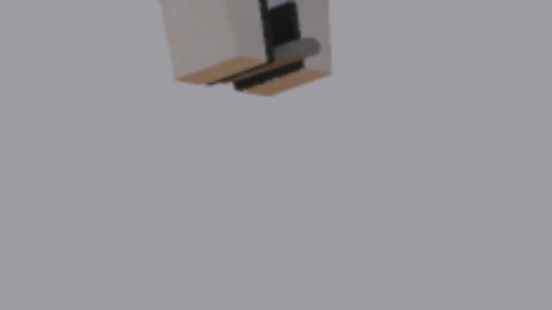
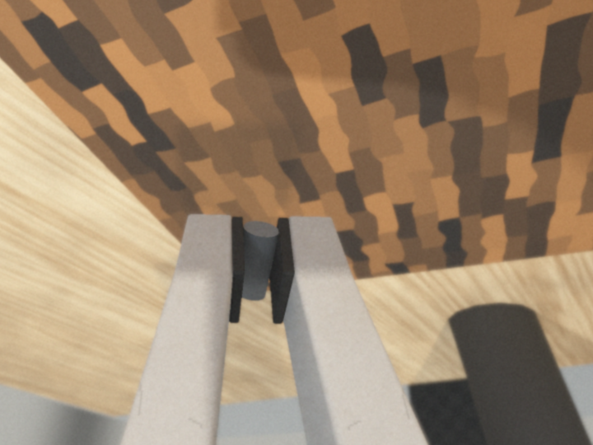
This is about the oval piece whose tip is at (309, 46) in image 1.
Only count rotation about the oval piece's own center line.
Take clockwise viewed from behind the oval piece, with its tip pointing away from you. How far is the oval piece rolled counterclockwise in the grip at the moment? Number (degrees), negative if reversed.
-12
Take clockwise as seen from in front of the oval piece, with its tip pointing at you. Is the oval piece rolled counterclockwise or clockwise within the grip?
counterclockwise
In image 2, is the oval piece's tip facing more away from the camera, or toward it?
away
